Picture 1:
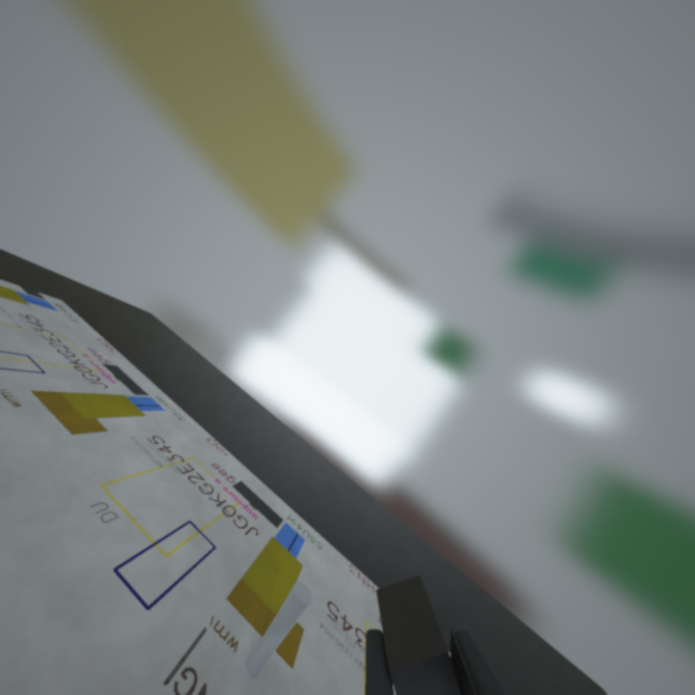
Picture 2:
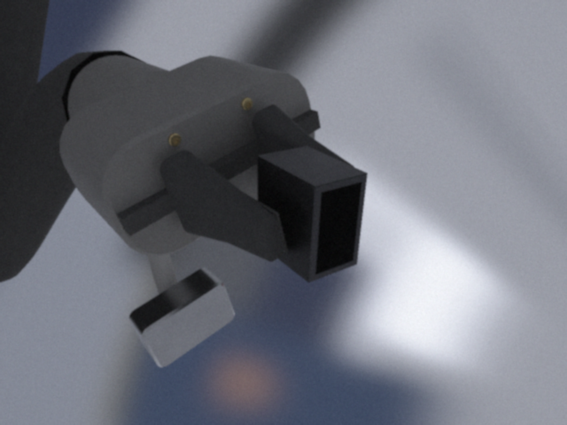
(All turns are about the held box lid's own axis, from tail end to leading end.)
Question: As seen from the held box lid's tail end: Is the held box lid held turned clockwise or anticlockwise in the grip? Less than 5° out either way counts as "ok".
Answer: Anticlockwise
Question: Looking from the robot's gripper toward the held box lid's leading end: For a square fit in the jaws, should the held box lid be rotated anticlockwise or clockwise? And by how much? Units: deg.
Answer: Clockwise, 17°
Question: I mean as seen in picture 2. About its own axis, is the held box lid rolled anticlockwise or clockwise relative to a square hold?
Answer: Clockwise
